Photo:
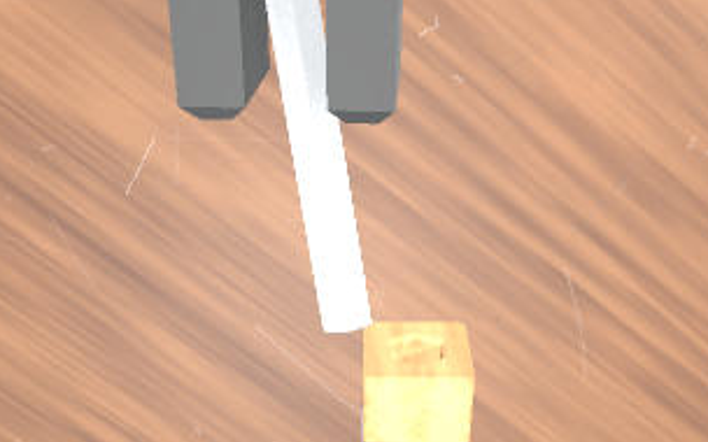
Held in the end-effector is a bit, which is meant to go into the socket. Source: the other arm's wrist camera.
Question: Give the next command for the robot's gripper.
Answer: Tilt the bit's rear end 10° to the right and 16° toward the viewer, pivoting on its leading end. Twist it 3° clockwise, as seen from its rear end. Move the bit 6.6 mm to the right. Then slide it straight in.
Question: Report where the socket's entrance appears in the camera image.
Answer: (416, 348)
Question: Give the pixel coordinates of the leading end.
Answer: (347, 327)
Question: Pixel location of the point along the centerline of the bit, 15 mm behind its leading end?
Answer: (320, 167)
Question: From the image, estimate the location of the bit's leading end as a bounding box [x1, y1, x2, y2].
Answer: [324, 321, 371, 333]
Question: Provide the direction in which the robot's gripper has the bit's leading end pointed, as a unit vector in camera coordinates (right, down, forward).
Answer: [0.16, 0.95, 0.27]
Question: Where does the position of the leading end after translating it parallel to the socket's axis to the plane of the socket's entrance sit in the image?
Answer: (347, 347)
